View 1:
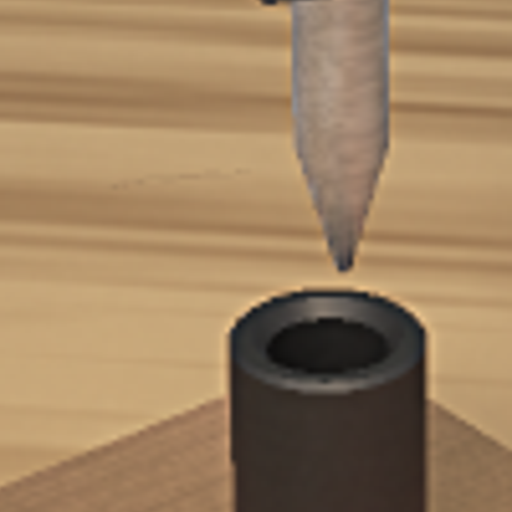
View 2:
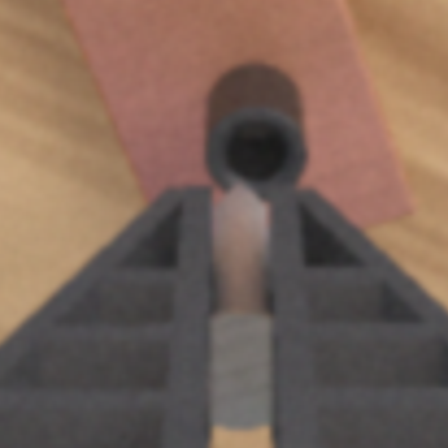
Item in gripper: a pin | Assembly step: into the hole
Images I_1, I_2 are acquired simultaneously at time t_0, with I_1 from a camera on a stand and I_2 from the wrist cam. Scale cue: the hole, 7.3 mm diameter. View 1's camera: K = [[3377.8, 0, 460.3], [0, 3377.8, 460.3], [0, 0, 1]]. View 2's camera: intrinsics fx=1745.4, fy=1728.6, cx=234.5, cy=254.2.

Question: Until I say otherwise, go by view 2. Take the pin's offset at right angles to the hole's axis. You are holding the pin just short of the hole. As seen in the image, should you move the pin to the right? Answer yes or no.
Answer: Yes
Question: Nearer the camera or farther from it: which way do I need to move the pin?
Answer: Nearer the camera.
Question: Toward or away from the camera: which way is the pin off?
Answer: Away from the camera
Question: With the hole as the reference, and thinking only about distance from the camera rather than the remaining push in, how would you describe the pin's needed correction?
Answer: Closer to the camera
